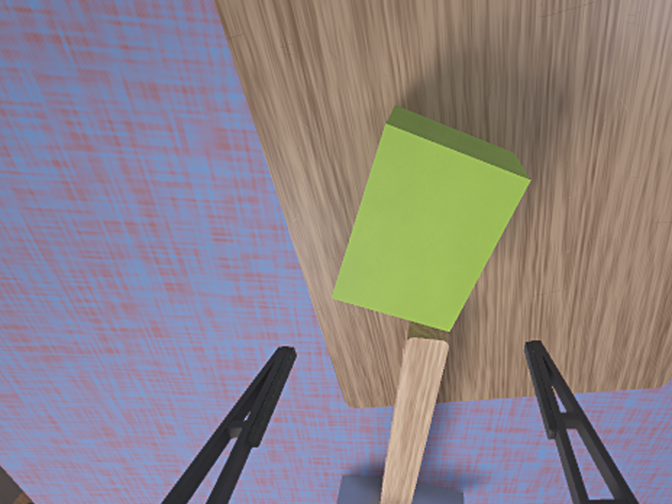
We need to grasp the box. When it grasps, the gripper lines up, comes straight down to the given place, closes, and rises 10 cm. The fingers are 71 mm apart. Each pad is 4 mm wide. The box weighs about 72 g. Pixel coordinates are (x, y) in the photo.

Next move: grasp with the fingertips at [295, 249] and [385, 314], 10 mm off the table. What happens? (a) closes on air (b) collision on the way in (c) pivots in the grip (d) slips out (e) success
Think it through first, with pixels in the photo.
Way in: clear.
Between the pads: nothing. They close 10 mm to the side of it.
Answer: a
